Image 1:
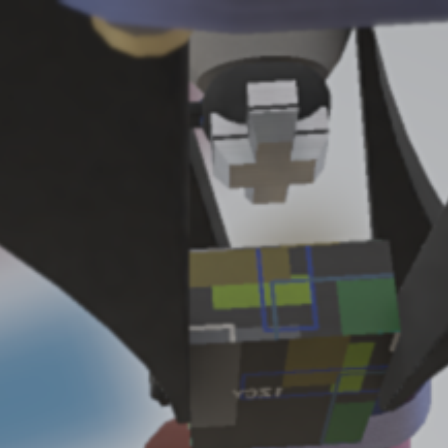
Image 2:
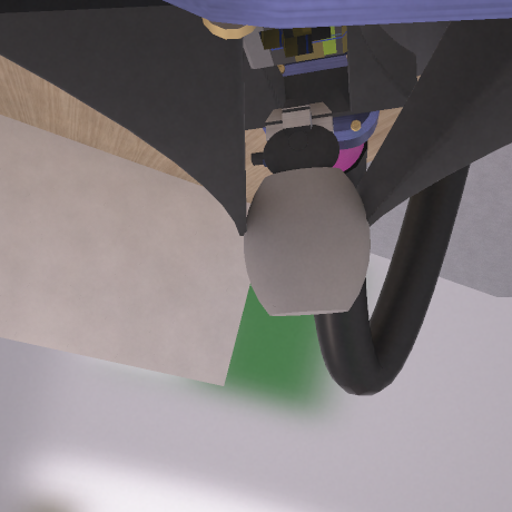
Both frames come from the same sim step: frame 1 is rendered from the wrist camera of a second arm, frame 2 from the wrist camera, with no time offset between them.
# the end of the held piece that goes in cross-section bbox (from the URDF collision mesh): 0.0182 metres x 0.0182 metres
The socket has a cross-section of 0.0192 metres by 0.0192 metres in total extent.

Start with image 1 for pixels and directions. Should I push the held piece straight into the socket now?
Not yet. Move the held piece 3 mm away from the viewer. Then guide it straight in.

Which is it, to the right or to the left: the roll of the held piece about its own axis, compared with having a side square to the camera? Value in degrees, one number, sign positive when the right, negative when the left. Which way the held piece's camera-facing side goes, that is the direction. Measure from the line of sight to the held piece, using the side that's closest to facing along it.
8

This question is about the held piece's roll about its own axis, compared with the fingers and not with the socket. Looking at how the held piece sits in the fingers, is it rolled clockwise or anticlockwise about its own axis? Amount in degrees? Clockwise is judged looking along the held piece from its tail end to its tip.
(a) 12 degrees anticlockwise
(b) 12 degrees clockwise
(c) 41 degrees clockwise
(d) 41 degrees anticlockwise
a
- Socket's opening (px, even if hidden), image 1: (282,296)
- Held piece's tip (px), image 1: (271,174)
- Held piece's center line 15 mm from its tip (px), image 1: (264,97)
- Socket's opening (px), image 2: (295,34)
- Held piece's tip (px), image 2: (299,110)
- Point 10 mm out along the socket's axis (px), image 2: (297,69)
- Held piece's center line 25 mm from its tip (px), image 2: (303,197)
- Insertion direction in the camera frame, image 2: [-0.04, -1.00, 0.07]
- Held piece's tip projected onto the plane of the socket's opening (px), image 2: (295,41)
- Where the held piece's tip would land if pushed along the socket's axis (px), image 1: (282,284)

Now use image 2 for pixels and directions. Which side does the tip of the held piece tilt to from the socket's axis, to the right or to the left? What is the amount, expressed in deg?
0 degrees
